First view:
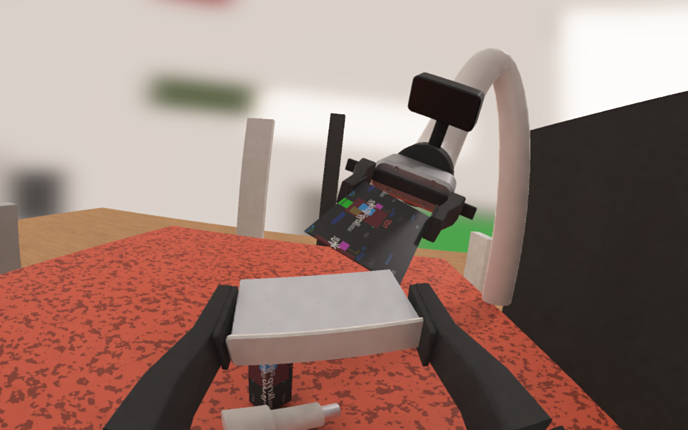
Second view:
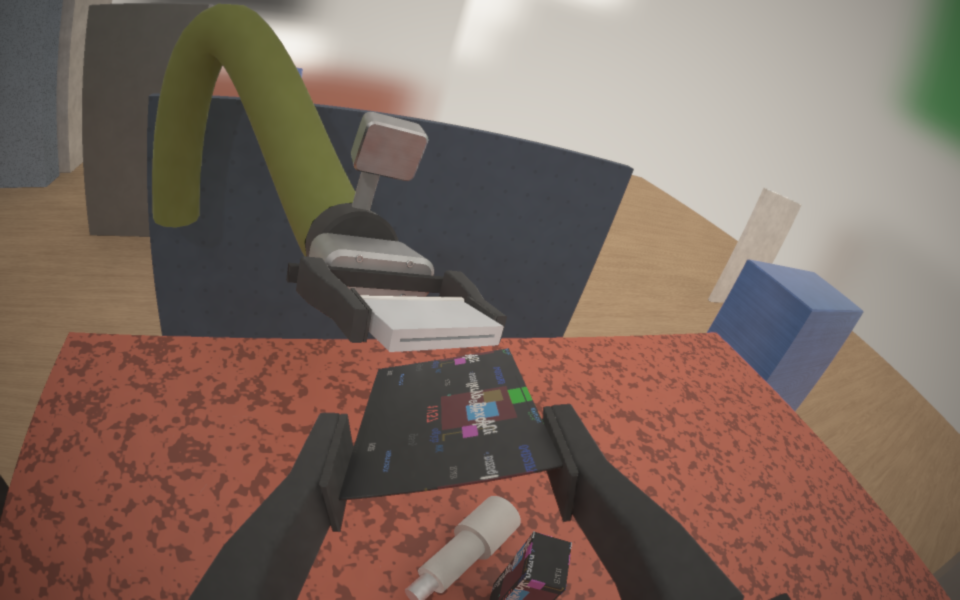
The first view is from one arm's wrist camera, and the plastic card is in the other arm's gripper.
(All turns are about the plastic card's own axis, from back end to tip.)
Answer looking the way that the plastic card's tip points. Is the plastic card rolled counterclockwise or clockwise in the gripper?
Counterclockwise
